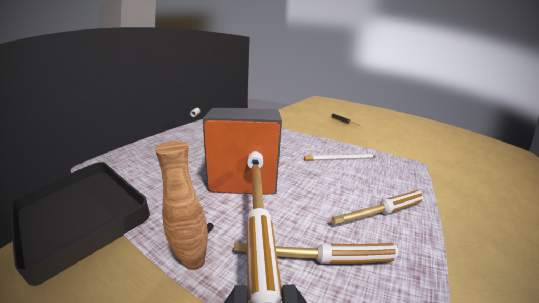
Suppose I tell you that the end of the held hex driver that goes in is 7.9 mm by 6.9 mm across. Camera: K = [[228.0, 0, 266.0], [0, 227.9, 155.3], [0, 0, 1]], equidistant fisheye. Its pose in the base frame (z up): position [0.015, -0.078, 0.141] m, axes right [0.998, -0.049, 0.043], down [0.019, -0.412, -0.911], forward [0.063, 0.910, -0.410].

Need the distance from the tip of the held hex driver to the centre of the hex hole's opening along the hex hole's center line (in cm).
1.02

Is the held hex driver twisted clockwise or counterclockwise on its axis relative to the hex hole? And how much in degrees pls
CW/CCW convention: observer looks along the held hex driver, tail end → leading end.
Unclear from this view: somewhere between 10° clockwise and 22° counterclockwise. A closer look or another angle would help.

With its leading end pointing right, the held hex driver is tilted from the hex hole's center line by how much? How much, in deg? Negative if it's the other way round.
-3

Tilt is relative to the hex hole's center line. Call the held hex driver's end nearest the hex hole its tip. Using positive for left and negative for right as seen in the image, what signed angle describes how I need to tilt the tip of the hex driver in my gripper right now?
-3°

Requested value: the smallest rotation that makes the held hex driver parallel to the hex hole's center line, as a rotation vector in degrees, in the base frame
[-3, 0, -3]

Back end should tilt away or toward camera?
toward

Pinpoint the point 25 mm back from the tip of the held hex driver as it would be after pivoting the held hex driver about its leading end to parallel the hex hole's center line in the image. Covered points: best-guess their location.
(254, 181)

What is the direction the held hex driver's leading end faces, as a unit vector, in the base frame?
[-0.03, 1.00, 0.05]

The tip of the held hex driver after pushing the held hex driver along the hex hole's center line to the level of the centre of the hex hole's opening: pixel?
(255, 162)

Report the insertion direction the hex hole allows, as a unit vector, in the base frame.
[0.03, 1.00, 0.00]

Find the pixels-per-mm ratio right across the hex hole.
1.0

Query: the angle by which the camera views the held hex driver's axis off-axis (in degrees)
30

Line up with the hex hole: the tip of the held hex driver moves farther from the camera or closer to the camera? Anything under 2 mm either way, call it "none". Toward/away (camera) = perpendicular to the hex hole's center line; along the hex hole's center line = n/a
none

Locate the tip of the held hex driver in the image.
(255, 167)

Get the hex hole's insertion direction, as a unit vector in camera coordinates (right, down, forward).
[-0.02, -0.41, 0.91]
